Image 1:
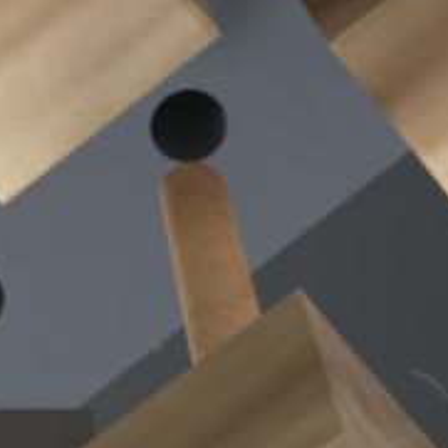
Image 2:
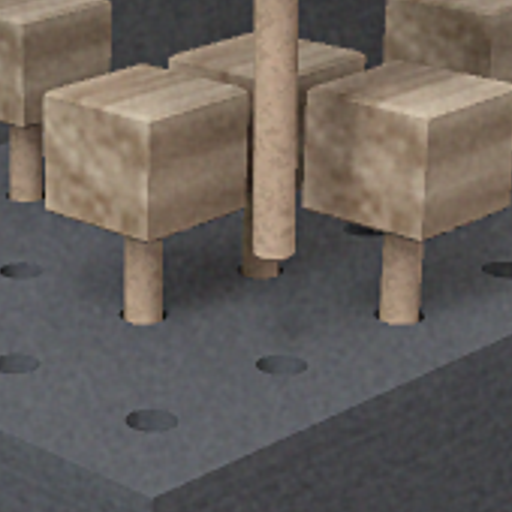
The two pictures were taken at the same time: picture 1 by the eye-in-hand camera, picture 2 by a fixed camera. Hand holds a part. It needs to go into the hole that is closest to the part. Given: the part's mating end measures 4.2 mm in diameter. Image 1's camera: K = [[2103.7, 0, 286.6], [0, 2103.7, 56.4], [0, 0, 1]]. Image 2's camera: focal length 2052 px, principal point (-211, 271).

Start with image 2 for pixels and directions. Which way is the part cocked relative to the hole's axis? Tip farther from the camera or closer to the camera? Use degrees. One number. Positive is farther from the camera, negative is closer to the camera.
+2
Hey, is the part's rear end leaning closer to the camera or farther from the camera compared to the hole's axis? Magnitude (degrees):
closer, 2°
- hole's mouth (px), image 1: (188, 126)
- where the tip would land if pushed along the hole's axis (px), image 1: (170, 126)
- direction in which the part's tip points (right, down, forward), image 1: [-0.13, -0.33, 0.94]
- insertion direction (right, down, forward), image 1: [-0.16, -0.29, 0.94]
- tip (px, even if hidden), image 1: (192, 189)
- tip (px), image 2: (273, 255)
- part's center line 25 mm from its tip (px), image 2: (276, 21)
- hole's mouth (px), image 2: (281, 365)
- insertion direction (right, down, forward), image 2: [0.05, 0.93, 0.35]
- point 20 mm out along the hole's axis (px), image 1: (228, 233)
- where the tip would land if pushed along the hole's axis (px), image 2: (269, 365)
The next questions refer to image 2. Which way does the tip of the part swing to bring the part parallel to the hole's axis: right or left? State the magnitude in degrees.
left, 1°
